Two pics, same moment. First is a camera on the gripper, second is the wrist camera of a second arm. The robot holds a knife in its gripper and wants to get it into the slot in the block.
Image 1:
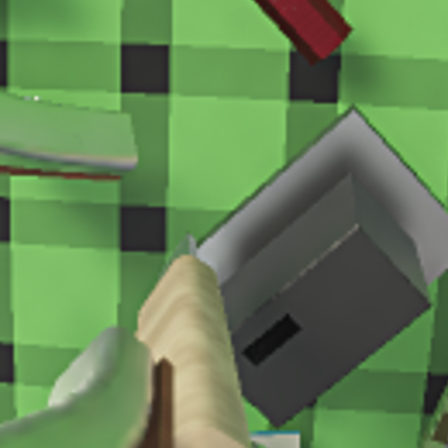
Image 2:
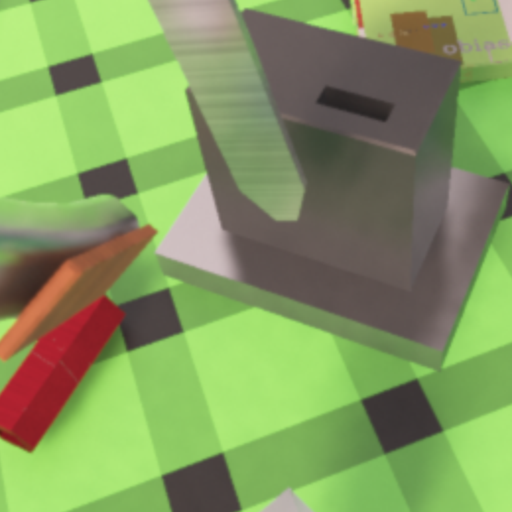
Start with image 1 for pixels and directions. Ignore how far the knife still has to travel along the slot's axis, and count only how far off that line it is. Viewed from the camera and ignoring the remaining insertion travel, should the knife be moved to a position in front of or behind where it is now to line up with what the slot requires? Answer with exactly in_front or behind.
behind

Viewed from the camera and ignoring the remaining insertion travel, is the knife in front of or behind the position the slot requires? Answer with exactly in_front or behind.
in_front

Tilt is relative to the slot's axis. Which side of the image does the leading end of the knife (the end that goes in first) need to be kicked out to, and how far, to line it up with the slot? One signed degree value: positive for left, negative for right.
-6°

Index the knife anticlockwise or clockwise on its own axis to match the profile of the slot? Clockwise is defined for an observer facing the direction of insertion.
clockwise

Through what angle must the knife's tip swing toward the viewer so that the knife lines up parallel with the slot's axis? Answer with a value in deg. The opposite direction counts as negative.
10

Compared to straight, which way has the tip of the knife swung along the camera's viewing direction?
Away from the camera

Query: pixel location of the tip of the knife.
x=176, y=249

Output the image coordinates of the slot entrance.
x=271, y=340

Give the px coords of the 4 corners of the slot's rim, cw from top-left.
x=241, y=351, x=287, y=313, x=302, y=328, x=256, y=366

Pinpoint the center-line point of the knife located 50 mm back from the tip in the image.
x=178, y=302

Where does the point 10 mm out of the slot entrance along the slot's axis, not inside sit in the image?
x=269, y=359

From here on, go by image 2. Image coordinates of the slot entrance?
x=355, y=103

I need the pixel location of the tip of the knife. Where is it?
x=287, y=218

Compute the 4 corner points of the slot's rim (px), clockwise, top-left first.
x=325, y=85, x=395, y=104, x=385, y=122, x=314, y=103

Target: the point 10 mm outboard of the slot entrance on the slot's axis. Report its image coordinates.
x=353, y=62

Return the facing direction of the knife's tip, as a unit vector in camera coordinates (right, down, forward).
[0.24, 0.60, 0.76]

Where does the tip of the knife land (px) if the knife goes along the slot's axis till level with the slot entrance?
x=288, y=225

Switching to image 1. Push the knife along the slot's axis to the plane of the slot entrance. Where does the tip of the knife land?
x=178, y=246
